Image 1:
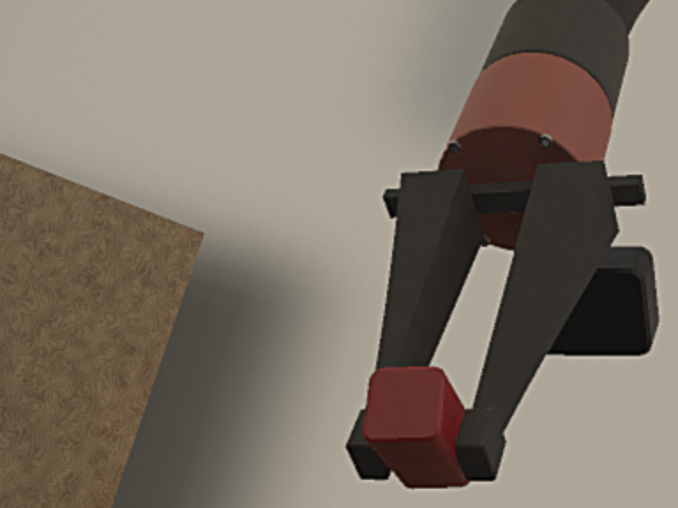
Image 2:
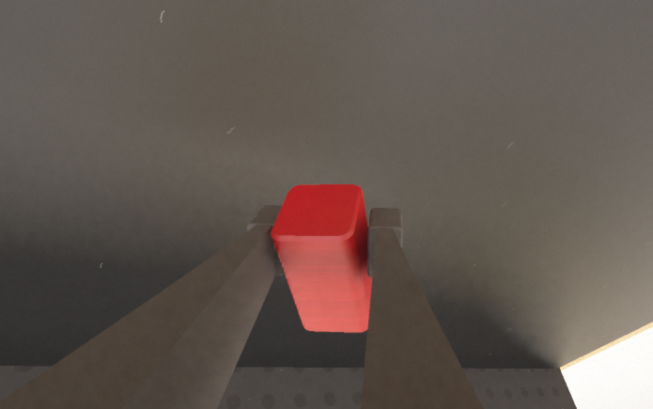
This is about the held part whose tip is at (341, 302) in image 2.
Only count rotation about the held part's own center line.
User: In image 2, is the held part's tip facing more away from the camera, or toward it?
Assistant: Away
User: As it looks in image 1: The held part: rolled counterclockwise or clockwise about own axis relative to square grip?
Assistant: Counterclockwise
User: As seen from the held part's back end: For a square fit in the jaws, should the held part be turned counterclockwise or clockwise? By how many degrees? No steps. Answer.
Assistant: Counterclockwise, 4 degrees
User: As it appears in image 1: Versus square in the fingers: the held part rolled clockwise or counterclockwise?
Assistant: Counterclockwise
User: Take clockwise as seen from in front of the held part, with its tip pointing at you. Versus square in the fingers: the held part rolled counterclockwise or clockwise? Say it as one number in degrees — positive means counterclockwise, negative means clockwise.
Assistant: +4
